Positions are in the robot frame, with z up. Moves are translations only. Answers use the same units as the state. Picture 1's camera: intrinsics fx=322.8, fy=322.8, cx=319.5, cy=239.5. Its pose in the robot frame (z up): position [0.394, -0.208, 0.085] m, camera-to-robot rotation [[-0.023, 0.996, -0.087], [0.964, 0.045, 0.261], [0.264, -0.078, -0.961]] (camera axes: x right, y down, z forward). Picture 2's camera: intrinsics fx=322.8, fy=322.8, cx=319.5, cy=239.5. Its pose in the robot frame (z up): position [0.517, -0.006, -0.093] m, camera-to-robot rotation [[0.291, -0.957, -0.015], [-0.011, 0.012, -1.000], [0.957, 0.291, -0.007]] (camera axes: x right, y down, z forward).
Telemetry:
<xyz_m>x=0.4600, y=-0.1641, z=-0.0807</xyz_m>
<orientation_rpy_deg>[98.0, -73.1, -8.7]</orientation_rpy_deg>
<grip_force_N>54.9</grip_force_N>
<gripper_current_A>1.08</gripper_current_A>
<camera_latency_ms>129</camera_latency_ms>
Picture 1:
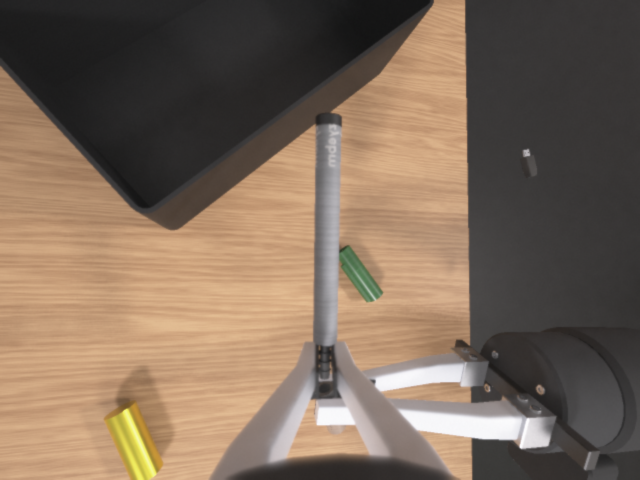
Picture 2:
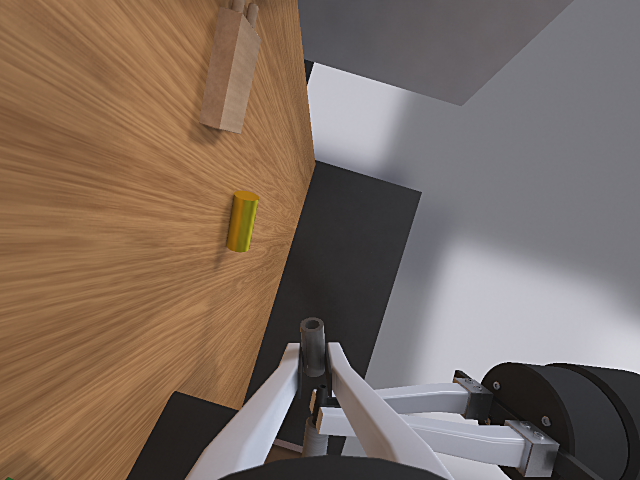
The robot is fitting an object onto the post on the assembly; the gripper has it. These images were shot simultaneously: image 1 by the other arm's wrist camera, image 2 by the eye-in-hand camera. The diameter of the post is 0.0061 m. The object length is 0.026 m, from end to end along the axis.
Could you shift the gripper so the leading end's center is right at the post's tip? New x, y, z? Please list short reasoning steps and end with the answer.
Now at x=0.4600, y=-0.1641, z=-0.0807
Move by x=-0.0076, y=-0.0021, z=0.0065
x: 0.4600 - 0.0076 = 0.4524
y: -0.1641 - 0.0021 = -0.1662
z: -0.0807 + 0.0065 = -0.0742
=> x=0.4524, y=-0.1662, z=-0.0742
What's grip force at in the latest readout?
54.9 N
